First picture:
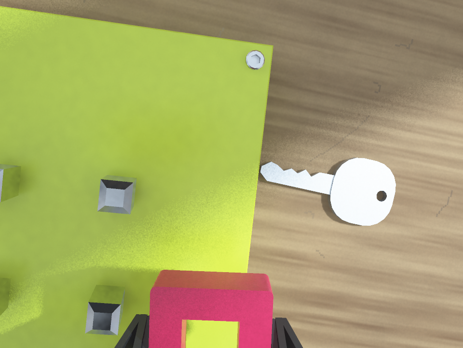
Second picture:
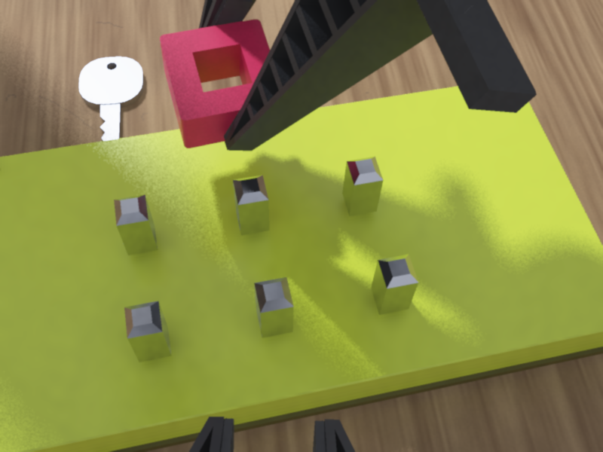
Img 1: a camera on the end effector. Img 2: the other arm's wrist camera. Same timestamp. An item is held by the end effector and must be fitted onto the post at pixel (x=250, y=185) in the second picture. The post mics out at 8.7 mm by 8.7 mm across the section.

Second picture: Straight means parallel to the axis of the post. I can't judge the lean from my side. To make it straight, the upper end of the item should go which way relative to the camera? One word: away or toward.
away
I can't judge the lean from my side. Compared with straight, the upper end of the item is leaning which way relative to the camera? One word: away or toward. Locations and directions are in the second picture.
toward
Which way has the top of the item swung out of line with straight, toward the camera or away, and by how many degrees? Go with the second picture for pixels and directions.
Toward the camera, 7°
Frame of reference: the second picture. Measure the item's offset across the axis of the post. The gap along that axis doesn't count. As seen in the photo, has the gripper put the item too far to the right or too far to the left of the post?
It has put it too far to the left.
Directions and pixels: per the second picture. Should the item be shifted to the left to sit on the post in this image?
No
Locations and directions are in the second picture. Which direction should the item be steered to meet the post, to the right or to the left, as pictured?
It should be steered to the right.
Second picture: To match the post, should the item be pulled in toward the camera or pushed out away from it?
Pulled in
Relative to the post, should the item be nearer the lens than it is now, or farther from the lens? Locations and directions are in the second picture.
Nearer
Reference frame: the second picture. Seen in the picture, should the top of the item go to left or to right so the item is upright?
left
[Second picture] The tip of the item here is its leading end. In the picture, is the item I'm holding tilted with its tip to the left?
Yes
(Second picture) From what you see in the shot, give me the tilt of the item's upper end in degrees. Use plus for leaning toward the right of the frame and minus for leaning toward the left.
3°
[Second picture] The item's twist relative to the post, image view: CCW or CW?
CCW
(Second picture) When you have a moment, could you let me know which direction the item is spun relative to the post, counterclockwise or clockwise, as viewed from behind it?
Counterclockwise
